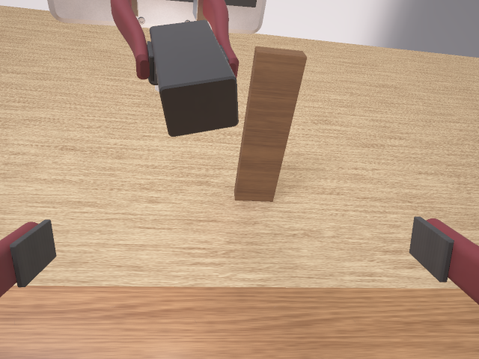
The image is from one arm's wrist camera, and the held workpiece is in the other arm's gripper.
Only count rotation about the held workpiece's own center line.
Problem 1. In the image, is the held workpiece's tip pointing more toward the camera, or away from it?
Toward

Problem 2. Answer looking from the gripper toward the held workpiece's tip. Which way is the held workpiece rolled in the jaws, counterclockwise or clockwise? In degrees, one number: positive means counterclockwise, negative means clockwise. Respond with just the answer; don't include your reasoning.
-11

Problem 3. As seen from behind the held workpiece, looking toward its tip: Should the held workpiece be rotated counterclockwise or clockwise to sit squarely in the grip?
Counterclockwise

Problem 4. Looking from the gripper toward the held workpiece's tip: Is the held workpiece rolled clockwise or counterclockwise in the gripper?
Clockwise
